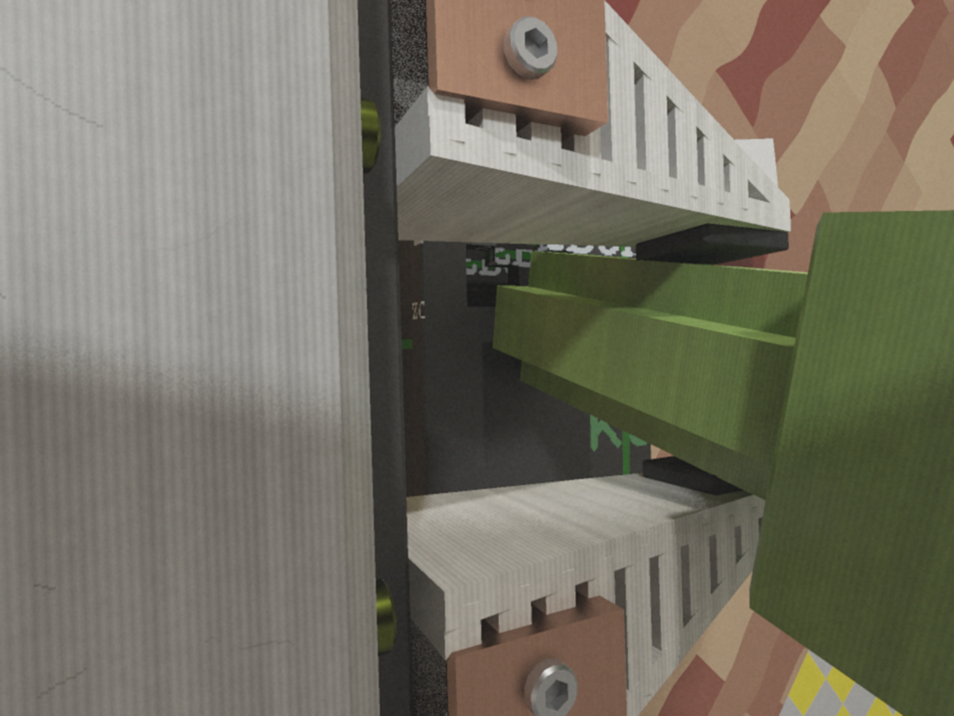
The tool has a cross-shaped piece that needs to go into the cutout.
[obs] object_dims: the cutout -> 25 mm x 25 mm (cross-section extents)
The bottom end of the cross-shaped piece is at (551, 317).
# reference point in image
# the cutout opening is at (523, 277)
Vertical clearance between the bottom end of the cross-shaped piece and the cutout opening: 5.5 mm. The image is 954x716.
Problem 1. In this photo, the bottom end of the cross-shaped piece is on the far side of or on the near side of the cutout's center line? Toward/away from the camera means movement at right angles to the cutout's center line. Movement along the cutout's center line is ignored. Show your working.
Tip at (551, 317), cutout at (523, 277)
Gap along the axis ≈ 5.5 mm
Pushed straight in, it lands at (536, 318)
Its miss has a component of 7.7 px to the far side
Scale that way ≈ 4.24 px/mm
Offset = 7.7 / 4.24 = 1.8 mm
Answer: far side

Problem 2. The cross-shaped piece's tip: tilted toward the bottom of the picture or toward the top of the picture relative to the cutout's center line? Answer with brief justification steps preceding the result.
Tip at (551, 317)
50 mm back along its center line: (788, 380)
If it were straight, that would be at (796, 297)
The difference has a component of 81.5 px toward the bottom of the picture
At about 8.64 px/mm, that's 81.5 / 8.64 = 9.4 mm
Its tail end leans asin(9.4 / 50) = 11° that way, so its tip points toward the top of the picture
Answer: up

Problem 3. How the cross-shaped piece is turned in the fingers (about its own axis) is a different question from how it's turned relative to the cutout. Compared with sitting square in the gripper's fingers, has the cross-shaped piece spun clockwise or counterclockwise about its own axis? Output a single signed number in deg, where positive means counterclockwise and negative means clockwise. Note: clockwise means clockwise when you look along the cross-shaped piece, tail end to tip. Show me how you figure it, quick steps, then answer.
Across its tip, its midline runs from (545, 379) to (557, 252)
Square in the fingers, that would run from (545, 379) to (557, 252)
So it's rolled about 0°
Answer: 0

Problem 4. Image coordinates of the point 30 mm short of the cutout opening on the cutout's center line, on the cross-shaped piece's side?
(624, 256)

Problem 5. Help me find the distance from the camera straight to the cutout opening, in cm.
11.3 cm

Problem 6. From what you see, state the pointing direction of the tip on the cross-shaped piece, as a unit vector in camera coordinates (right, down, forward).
[-0.43, -0.21, 0.88]
